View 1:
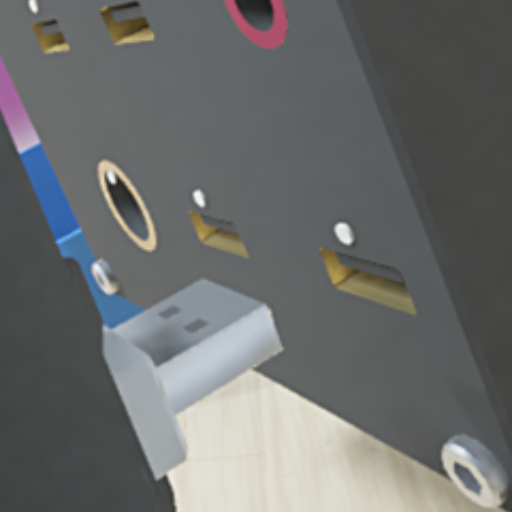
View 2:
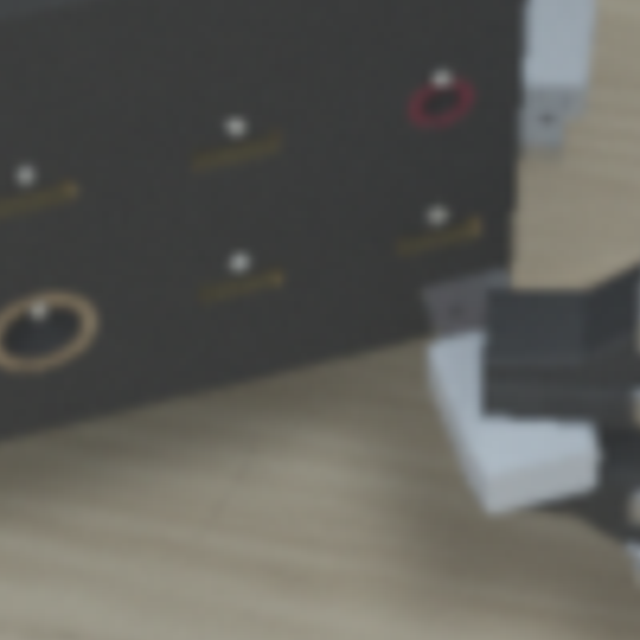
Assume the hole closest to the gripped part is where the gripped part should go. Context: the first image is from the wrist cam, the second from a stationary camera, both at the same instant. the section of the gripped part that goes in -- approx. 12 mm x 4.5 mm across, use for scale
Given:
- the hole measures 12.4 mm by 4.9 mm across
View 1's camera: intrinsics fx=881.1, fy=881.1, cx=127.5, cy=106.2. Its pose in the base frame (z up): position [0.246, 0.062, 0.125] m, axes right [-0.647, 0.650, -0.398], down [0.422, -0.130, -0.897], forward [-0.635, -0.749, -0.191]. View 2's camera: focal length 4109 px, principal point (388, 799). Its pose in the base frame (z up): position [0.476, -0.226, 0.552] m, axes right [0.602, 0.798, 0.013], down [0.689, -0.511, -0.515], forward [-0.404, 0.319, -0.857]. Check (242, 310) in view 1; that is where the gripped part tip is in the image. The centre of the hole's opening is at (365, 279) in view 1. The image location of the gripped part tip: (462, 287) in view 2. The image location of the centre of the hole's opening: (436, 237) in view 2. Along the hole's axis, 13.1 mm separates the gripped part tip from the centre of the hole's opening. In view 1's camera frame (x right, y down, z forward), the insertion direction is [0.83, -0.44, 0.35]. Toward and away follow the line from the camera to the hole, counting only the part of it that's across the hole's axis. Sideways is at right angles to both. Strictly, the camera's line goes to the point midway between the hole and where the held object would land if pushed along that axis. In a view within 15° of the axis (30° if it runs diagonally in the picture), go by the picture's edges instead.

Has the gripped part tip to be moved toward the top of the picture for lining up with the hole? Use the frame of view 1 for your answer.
No

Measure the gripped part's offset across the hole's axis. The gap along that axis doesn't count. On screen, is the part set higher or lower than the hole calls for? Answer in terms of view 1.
higher

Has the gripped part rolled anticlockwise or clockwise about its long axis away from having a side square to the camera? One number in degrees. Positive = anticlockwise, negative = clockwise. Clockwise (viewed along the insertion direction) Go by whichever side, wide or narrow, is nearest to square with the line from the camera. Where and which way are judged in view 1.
-26

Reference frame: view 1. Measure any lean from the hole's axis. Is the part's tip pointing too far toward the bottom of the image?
Yes

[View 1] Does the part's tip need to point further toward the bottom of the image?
No
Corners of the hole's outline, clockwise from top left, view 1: (318, 247), (399, 269), (417, 315), (335, 287)
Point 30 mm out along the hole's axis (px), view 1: (109, 457)
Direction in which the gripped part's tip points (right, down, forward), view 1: [0.85, -0.40, 0.35]
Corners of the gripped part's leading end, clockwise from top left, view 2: (422, 287), (503, 267), (502, 288), (422, 307)
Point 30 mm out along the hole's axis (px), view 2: (501, 397)
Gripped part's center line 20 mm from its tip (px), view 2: (505, 392)
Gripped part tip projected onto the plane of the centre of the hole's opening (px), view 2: (434, 218)
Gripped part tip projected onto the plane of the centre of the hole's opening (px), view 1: (347, 240)

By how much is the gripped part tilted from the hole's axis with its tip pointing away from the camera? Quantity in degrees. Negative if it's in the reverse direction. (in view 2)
3

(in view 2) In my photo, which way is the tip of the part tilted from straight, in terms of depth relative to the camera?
Away from the camera
